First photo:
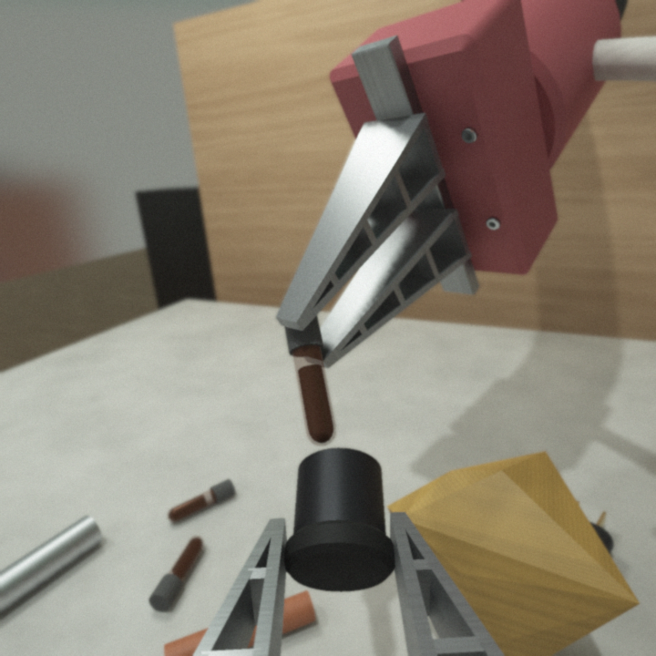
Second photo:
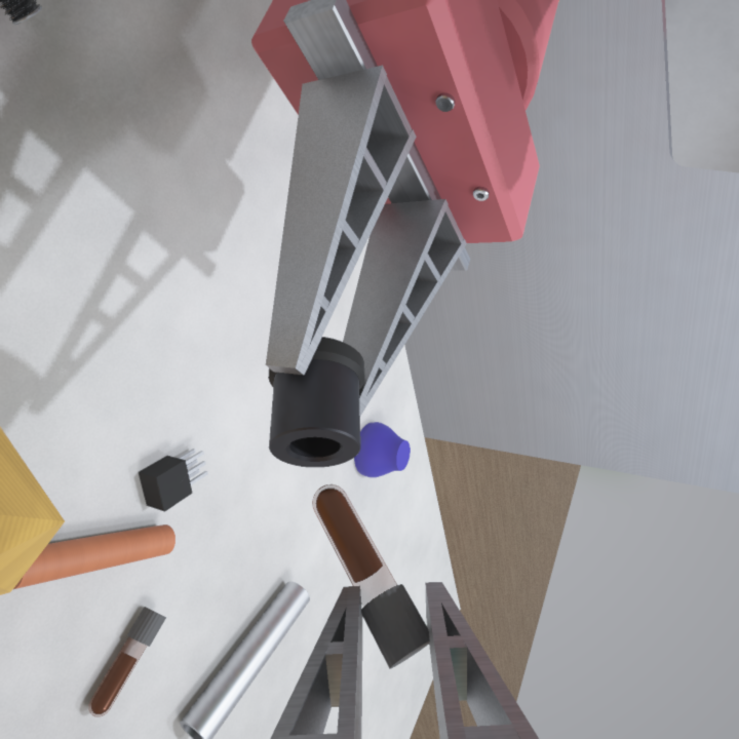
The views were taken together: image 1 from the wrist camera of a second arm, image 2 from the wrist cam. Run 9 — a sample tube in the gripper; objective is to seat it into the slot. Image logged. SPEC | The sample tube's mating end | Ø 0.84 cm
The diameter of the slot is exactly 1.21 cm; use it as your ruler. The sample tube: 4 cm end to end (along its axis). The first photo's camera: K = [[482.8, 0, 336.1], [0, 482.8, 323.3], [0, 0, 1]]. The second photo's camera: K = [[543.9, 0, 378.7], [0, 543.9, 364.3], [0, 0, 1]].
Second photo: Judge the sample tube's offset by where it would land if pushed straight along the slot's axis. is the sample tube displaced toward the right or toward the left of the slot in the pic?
toward the right

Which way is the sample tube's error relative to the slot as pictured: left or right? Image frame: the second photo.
Right

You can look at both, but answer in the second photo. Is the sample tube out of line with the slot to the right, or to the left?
right

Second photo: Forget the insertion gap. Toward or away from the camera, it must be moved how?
Toward the camera

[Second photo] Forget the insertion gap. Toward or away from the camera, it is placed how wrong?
Too far away from the camera

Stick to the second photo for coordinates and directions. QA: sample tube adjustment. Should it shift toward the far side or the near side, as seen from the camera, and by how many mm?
Near side, 3.9 mm

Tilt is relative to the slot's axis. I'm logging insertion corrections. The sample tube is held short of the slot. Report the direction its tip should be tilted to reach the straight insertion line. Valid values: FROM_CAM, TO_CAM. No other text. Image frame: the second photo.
TO_CAM

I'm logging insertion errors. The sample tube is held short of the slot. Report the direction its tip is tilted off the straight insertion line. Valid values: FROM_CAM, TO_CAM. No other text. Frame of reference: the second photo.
FROM_CAM

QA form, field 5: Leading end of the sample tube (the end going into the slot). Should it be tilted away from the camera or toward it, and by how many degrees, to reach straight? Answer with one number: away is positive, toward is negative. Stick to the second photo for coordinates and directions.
-3°

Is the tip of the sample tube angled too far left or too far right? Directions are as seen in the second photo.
Too far left

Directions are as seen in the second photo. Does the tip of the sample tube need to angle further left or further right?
Further right

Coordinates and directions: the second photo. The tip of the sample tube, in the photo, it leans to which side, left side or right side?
left
